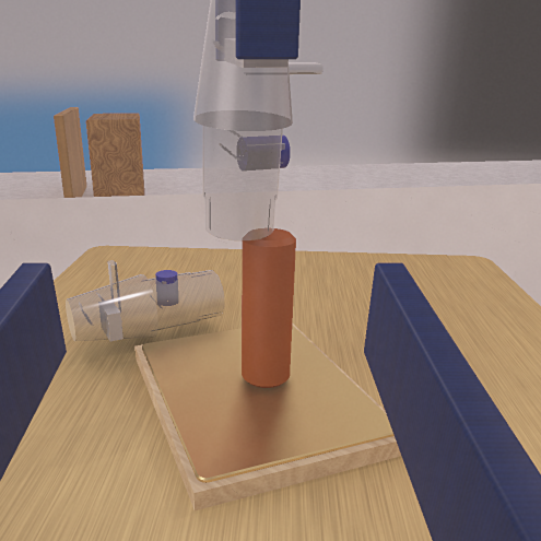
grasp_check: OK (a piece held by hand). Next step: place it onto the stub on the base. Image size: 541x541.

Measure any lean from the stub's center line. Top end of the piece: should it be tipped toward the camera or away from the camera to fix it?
away
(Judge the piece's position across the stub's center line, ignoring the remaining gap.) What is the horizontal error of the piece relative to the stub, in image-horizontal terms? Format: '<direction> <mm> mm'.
left 12 mm
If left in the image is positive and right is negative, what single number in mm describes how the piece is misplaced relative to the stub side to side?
+12 mm
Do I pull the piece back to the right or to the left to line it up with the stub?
right
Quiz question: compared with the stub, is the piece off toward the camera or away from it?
Toward it
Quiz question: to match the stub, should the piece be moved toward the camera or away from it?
Away from it
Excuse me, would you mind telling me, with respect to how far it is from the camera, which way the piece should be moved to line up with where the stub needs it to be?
Farther from the camera
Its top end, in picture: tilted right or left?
right
